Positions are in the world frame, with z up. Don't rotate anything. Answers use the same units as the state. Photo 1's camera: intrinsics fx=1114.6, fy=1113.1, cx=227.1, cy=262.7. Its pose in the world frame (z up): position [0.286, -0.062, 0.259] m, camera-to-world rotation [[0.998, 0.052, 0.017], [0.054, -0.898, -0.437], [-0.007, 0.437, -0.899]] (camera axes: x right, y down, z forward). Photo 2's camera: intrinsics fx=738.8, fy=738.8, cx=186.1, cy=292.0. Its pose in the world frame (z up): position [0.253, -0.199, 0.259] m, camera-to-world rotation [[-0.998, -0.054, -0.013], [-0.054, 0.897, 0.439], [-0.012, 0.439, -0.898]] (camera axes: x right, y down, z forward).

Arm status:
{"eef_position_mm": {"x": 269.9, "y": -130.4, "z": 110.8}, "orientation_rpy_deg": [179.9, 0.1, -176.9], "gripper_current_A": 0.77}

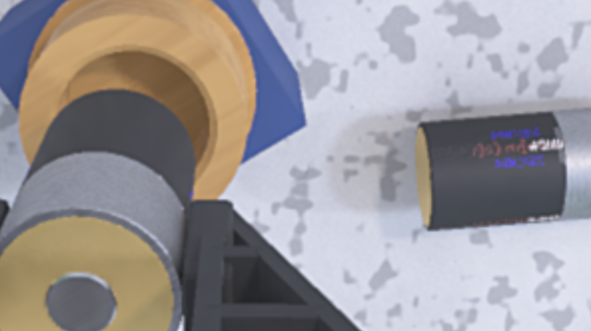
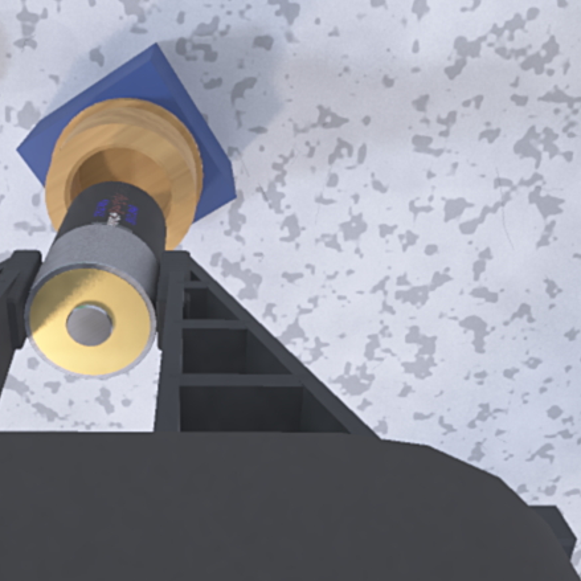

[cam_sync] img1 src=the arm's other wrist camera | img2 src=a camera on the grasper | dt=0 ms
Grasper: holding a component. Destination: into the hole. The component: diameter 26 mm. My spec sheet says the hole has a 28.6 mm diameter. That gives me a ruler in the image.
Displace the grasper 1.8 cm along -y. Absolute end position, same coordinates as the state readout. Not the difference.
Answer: {"x": 269.9, "y": -148.4, "z": 110.8}

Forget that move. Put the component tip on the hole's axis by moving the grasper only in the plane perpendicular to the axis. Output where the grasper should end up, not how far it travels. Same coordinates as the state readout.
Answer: {"x": 270.6, "y": -131.4, "z": 110.8}
